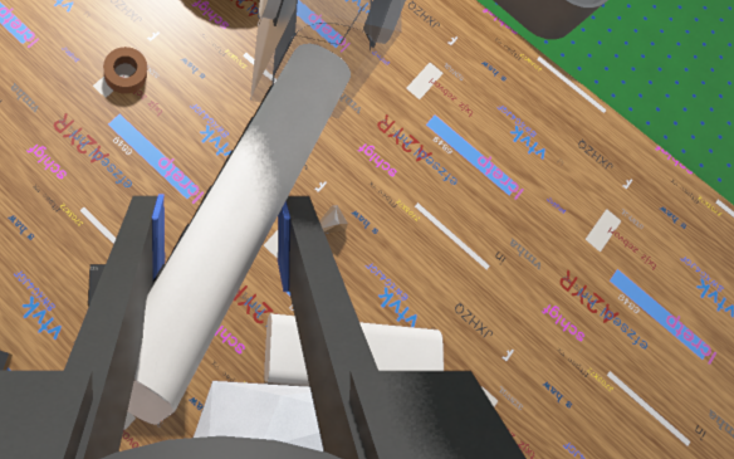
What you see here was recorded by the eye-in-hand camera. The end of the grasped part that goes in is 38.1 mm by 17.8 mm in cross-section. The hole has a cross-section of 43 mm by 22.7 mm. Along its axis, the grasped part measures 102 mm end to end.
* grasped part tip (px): (309, 84)
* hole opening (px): (319, 69)
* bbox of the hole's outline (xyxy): [271, 26, 371, 105]
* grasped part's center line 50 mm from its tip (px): (234, 217)
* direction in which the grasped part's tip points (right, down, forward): [0.46, -0.72, 0.52]
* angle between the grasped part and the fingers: 50°
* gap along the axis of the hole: 5.3 mm
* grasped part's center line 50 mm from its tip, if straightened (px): (300, 241)
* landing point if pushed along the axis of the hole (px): (309, 70)
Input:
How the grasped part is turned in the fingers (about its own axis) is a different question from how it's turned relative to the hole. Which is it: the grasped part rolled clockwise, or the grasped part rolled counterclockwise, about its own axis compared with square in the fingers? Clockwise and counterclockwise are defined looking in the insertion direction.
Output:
clockwise
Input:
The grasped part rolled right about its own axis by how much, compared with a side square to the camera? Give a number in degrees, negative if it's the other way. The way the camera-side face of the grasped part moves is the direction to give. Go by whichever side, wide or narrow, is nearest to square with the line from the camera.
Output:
2
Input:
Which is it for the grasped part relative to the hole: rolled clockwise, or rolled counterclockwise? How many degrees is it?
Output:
clockwise, 1°
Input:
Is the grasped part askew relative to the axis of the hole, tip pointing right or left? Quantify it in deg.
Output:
right, 21°
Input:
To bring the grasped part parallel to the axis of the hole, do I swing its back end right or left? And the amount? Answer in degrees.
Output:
right, 21°
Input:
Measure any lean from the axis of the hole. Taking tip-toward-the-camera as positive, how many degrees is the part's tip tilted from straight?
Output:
-6 degrees
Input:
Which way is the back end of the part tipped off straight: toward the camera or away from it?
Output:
The back end is tipped toward the camera.
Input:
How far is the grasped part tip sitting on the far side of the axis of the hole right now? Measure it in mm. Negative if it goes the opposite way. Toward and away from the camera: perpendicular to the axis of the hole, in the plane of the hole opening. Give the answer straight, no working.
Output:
0.9
